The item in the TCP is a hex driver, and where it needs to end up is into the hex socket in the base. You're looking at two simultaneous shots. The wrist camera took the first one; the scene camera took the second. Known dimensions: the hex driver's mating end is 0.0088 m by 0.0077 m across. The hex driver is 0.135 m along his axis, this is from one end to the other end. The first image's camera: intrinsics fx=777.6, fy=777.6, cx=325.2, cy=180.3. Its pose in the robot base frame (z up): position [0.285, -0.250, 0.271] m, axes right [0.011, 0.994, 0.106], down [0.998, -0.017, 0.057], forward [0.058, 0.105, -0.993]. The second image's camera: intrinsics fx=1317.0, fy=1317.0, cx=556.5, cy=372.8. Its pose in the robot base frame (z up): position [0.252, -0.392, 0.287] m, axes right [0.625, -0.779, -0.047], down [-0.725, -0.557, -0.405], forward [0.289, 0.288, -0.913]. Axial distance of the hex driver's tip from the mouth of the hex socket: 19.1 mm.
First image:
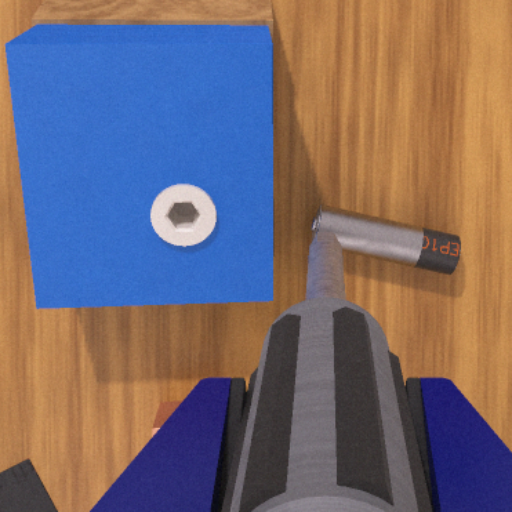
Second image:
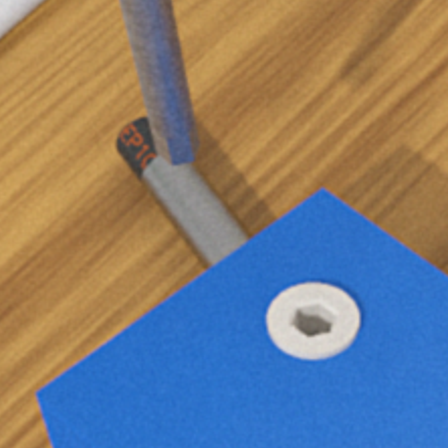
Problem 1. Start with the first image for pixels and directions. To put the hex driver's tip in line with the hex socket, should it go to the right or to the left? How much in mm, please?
left, 39.4 mm
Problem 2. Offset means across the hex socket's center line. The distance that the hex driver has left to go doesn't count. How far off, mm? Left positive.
-39.4 mm
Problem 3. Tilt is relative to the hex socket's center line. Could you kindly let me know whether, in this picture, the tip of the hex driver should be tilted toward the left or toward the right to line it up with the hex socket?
The tip should be tilted toward the left.
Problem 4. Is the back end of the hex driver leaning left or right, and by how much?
Left, 6°
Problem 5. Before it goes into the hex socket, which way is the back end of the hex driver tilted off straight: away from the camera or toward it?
The back end is tilted 8° toward the camera.
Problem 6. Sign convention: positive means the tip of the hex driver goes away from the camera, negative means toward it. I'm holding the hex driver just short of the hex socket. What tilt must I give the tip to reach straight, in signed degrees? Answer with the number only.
-8
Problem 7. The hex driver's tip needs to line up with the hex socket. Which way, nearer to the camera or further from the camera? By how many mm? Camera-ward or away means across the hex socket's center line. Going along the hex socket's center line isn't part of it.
nearer, 2.7 mm
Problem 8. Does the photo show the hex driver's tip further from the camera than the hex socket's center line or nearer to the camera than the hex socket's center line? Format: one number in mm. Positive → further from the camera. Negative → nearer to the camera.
2.7
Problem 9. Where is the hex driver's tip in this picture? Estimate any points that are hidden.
(325, 245)
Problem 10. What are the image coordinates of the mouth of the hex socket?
(183, 216)
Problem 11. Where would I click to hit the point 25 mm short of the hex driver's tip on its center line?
(325, 274)
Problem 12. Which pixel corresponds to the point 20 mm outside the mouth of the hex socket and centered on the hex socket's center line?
(178, 245)
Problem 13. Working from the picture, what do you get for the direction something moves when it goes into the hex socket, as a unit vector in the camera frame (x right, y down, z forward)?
[-0.10, -0.34, 0.94]
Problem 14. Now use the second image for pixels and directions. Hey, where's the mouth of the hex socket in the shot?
(313, 317)
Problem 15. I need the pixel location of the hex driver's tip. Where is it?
(178, 150)
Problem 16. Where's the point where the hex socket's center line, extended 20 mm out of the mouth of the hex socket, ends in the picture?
(312, 253)
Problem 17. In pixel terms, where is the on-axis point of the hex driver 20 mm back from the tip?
(165, 88)
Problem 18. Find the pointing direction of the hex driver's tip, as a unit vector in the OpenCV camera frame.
[-0.12, 0.44, 0.89]
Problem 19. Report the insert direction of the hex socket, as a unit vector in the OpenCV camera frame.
[-0.13, 0.59, 0.79]
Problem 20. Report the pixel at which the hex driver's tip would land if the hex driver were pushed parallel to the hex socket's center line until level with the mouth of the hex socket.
(187, 214)
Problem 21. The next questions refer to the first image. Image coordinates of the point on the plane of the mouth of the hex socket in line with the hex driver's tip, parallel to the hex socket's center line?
(318, 218)
